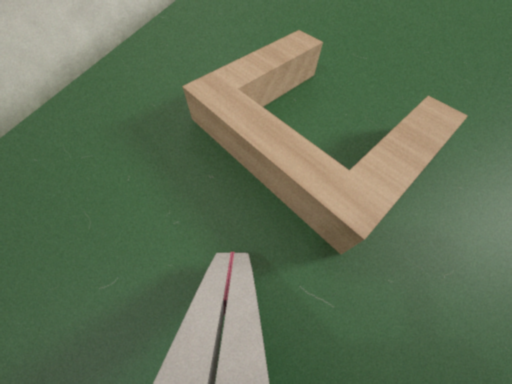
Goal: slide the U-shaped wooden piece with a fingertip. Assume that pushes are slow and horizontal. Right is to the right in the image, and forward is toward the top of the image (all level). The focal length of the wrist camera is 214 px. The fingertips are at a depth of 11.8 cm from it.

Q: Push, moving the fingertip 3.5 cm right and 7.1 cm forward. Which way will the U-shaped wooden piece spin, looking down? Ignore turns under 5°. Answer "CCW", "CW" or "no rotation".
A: no rotation

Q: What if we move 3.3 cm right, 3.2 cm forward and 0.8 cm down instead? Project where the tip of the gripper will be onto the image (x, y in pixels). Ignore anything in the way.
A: [286, 211]

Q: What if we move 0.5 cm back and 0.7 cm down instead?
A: [233, 270]
